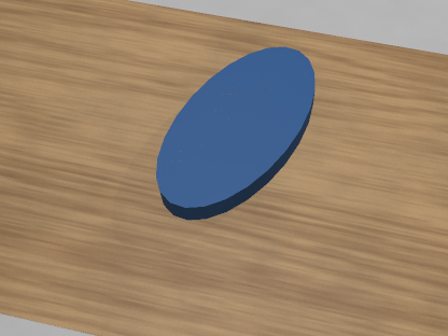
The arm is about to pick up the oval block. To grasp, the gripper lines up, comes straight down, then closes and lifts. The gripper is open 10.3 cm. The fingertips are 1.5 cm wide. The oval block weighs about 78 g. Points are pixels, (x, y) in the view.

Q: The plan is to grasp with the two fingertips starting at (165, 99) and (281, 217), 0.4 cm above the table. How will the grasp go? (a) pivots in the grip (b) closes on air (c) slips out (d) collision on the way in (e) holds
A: e
